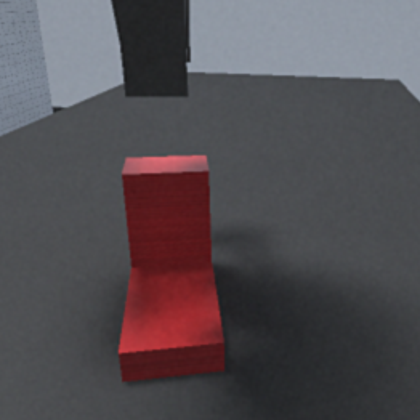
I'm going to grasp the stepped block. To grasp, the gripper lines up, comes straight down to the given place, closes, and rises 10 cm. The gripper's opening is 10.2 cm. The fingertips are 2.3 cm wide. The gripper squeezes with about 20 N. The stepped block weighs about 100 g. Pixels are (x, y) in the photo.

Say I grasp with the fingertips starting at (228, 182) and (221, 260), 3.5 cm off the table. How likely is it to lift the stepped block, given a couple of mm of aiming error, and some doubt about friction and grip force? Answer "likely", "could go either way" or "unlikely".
could go either way
